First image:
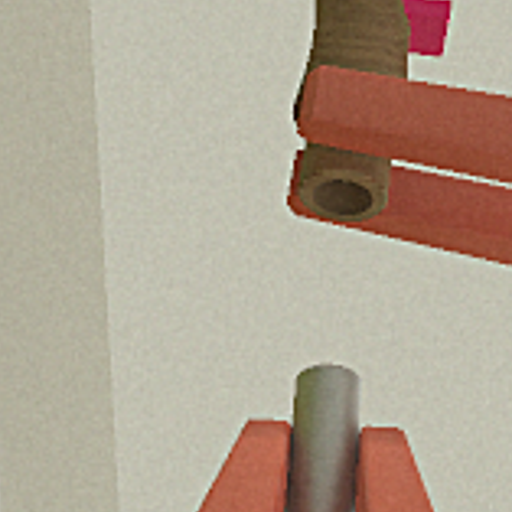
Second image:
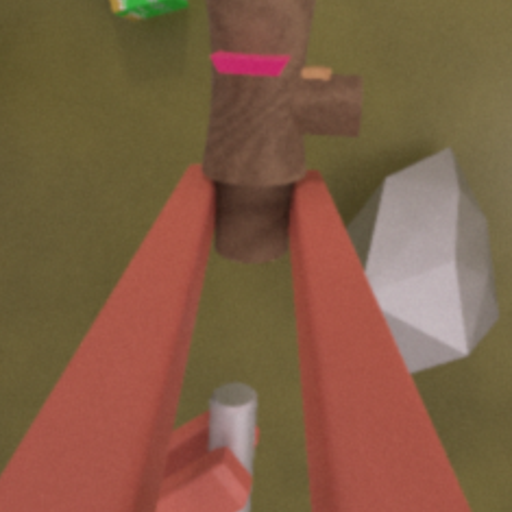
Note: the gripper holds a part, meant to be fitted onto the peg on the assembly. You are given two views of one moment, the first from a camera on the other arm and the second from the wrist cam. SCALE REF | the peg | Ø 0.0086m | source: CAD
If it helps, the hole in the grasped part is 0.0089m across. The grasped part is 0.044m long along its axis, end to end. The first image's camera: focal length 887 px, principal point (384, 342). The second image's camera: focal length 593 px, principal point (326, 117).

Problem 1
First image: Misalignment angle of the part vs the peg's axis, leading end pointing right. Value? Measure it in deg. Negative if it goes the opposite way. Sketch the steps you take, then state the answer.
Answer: Leading end at (342, 198)
30 mm back along its center line: (360, 42)
If it were straight, that would be at (353, 43)
The difference has a component of 7.1 px right
At about 6.26 px/mm, that's 7.1 / 6.26 = 1.1 mm
Its tail end leans asin(1.1 / 30) = 2° that way, so its leading end points left
Final answer: -2

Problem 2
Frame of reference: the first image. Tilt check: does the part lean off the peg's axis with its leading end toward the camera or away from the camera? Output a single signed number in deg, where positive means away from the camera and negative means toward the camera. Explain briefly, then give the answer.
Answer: Leading end at (342, 198)
30 mm back along its center line: (360, 42)
If it were straight, that would be at (353, 43)
The difference has a component of 2.4 px toward the camera
At about 4.63 px/mm, that's 2.4 / 4.63 = 0.5 mm
Its tail end leans asin(0.5 / 30) = 1° that way, so its leading end points away from the camera
Final answer: 1

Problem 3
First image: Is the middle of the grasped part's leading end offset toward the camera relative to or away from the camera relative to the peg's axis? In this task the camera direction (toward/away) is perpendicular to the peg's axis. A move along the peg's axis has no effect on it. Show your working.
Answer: The first image: leading end at (342, 198), peg at (329, 375)
The second image: leading end at (251, 247), peg at (234, 394)
Let g be the gap along the axis, d the offset away from the first image's camera, and s the offset to the right in the first image
s ≈ 0.1 mm
In the first image it looks 25.8 mm out along the axis: 0.92 g - 0.4 d = 25.8
In the second image it looks 1.5 mm across the axis (right is positive): 0.99 d - 0.11 s = 1.5
Solving: g = 28.7 mm, d = 1.5 mm
Final answer: away

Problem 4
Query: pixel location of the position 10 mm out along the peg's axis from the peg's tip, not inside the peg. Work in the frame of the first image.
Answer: (334, 307)

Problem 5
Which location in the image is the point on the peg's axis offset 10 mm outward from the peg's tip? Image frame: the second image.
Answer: (237, 344)

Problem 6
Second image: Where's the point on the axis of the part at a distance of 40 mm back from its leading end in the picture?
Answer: (260, 21)

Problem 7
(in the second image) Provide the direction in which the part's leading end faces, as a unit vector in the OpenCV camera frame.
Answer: [-0.06, 0.98, 0.20]

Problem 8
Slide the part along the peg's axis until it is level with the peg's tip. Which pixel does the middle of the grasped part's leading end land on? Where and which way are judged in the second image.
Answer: (242, 395)

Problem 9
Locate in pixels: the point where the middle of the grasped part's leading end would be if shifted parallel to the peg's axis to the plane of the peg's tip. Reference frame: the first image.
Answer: (329, 380)
